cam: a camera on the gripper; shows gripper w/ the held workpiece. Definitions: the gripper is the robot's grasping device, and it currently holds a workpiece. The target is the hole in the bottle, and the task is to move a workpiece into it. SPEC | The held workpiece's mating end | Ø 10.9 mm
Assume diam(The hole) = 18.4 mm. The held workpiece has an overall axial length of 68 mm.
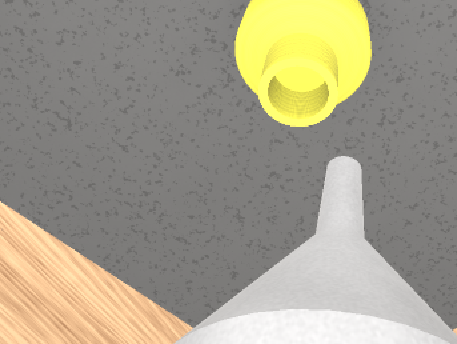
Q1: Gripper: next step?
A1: Tilt the workpiece's back end 3° to the right and 4° nearer to the camera, pivoting on its tip. Move the workpiece 14 mm to the left and 4 mm nearer to the camera. Then push it straight in.
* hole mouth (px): (298, 93)
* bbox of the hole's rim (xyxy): [267, 66, 328, 118]
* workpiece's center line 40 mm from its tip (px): (334, 318)
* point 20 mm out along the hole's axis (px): (293, 133)
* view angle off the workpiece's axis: 43°
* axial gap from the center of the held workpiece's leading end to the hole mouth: 29 mm
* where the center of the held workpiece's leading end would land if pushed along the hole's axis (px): (342, 107)
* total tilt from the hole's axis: 5°
